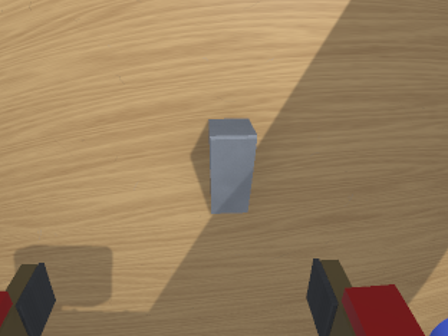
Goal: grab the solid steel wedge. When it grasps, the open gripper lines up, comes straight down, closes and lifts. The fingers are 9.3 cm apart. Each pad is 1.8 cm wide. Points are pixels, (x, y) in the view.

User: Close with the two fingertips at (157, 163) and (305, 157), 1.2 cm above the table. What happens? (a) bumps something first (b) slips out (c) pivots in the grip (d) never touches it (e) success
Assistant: e
